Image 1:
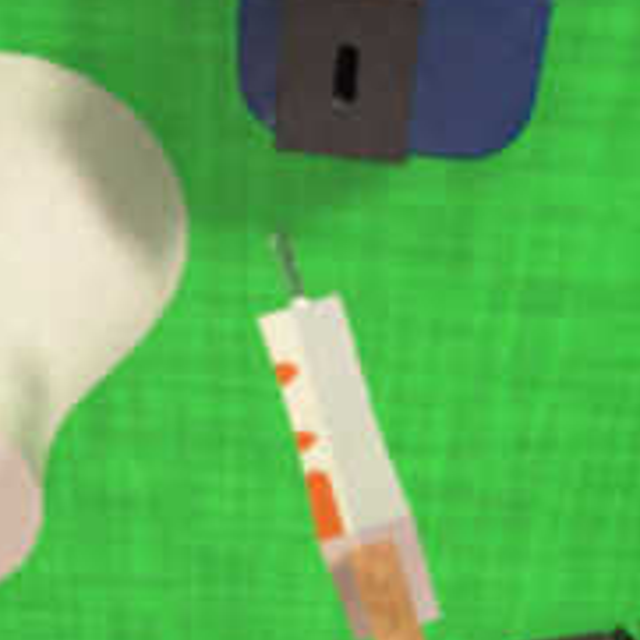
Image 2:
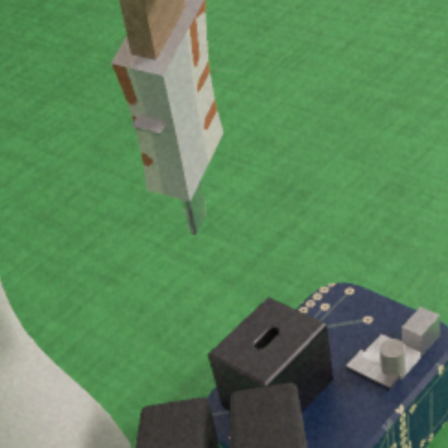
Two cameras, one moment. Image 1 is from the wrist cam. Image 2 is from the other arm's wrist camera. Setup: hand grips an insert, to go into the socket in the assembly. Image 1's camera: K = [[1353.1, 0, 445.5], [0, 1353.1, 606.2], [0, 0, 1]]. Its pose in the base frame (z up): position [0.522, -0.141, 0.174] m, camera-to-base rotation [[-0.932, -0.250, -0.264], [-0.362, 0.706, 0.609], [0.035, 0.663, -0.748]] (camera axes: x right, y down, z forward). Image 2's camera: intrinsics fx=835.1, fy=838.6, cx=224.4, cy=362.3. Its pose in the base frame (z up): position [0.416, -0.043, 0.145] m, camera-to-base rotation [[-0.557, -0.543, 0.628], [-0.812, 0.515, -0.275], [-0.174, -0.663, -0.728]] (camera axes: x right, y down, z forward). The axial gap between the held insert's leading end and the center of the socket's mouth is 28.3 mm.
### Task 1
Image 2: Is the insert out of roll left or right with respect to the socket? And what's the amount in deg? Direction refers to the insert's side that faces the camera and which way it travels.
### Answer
right, 18°
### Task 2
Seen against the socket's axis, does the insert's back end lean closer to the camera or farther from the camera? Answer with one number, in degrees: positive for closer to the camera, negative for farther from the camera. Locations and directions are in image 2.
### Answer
17
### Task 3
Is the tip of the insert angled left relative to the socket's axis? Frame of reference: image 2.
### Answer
yes
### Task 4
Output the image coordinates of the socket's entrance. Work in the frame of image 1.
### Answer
[346, 75]
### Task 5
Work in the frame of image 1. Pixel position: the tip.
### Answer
[282, 250]
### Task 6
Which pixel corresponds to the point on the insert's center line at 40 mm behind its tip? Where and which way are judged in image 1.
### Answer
[390, 606]
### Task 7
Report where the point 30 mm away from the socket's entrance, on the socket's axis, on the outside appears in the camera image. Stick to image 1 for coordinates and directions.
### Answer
[339, 208]
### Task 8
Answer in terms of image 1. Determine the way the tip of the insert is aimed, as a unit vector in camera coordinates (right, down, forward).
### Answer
[-0.26, -0.77, 0.58]
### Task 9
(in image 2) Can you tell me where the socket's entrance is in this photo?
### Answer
[266, 337]
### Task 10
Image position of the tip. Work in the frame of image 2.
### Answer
[197, 222]
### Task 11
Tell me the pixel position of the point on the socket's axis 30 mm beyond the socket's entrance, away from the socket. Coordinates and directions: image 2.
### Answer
[239, 203]
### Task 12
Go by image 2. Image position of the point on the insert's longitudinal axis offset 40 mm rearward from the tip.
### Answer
[155, 14]
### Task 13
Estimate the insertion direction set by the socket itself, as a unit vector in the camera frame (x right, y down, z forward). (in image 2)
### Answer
[0.17, 0.66, 0.73]
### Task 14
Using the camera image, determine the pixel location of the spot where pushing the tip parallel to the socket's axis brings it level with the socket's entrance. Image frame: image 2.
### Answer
[229, 346]
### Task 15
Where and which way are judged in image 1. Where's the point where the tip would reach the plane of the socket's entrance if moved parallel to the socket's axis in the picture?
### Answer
[298, 122]
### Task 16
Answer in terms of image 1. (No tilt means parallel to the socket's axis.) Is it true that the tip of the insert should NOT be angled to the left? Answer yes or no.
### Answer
yes
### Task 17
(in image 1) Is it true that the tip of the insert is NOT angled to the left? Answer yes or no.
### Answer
no
